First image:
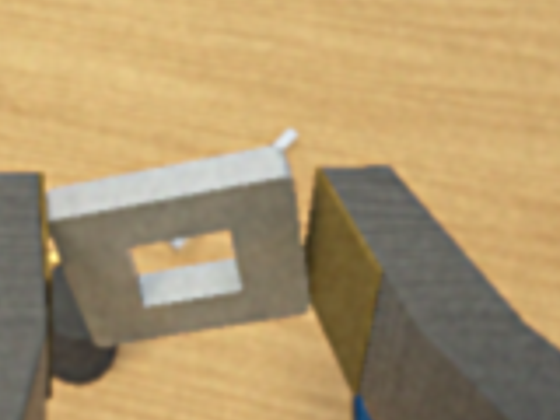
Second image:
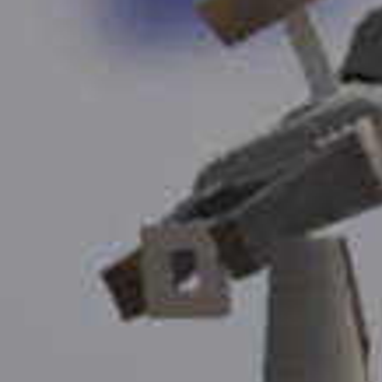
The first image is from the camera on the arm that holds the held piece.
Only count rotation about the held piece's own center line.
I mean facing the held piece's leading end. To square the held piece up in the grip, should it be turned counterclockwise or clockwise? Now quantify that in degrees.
counterclockwise, 15°
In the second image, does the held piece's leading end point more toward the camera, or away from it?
toward
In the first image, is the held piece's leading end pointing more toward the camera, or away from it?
away
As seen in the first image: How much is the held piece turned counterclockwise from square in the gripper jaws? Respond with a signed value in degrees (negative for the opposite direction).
+15
